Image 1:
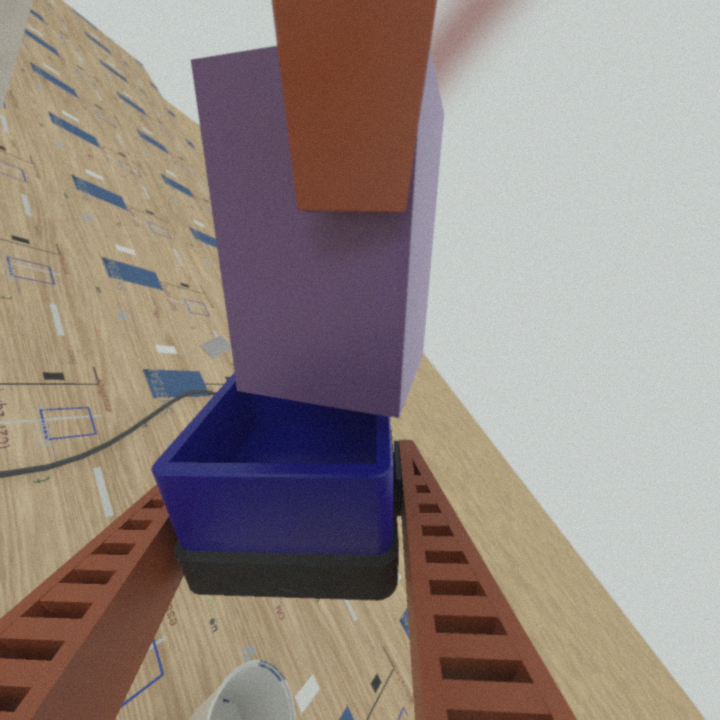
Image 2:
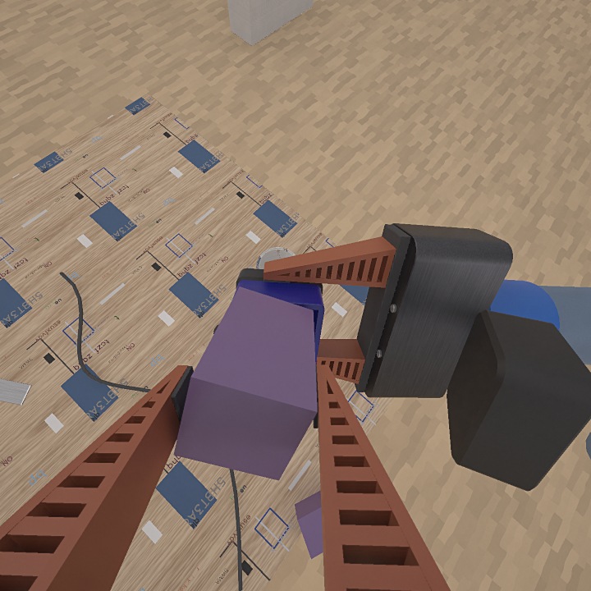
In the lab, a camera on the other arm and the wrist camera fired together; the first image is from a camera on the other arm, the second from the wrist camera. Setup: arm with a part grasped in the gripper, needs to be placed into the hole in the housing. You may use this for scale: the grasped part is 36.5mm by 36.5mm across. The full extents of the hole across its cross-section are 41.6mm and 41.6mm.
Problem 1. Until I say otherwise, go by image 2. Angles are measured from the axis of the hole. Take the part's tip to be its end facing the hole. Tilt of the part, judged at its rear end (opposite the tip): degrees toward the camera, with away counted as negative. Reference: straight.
2°

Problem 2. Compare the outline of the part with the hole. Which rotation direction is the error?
Clockwise

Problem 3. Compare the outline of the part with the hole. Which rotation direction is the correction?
Counterclockwise

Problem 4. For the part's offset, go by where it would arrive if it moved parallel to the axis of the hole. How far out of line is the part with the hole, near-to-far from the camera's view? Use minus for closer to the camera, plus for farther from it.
-12 mm

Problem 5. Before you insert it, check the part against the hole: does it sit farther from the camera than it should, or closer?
Closer

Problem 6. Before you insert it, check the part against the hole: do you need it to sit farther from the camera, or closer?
Farther

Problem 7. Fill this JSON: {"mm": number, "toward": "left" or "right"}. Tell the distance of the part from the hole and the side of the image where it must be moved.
{"mm": 6, "toward": "right"}

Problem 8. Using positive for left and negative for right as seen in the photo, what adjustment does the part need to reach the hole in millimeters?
-6 mm

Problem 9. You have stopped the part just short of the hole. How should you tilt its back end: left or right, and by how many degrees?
Right, 3°

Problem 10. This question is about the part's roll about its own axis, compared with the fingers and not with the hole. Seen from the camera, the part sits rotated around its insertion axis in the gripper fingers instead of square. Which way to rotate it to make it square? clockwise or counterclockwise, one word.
counterclockwise

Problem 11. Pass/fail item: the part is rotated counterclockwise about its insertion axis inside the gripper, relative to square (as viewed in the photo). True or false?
False

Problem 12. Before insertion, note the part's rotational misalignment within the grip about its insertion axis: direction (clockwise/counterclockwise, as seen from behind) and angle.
Clockwise, 21°
